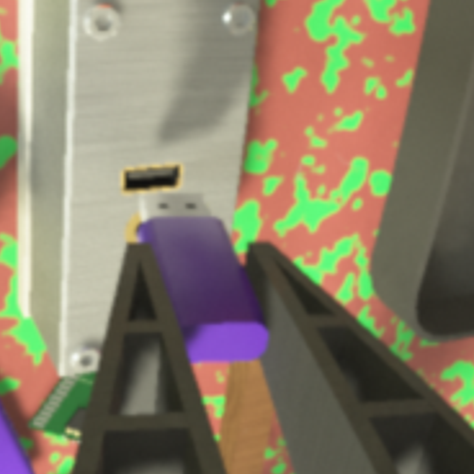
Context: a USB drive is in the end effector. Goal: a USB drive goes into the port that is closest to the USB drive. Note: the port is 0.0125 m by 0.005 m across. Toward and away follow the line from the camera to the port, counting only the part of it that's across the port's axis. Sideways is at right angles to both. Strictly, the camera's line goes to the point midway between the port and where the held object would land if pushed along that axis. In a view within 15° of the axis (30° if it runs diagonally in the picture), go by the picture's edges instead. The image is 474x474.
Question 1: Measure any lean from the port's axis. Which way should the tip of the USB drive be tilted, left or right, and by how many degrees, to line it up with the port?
Left, 11 degrees
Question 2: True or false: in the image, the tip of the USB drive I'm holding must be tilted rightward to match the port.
False
